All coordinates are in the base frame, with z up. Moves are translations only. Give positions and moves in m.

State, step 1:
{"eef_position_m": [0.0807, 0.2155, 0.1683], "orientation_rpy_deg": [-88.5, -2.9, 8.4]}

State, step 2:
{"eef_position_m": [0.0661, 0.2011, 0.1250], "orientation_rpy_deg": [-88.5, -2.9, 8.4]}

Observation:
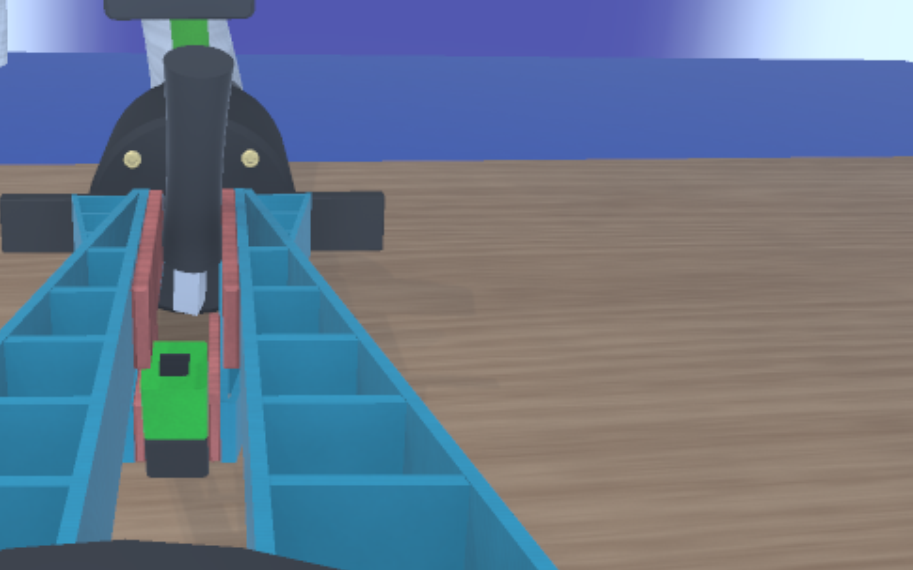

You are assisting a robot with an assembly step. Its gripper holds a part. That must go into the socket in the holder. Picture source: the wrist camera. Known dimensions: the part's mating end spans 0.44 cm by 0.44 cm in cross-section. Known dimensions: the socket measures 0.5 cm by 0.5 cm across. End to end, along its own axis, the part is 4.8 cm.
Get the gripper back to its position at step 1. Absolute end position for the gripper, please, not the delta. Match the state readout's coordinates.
[0.0807, 0.2155, 0.1683]
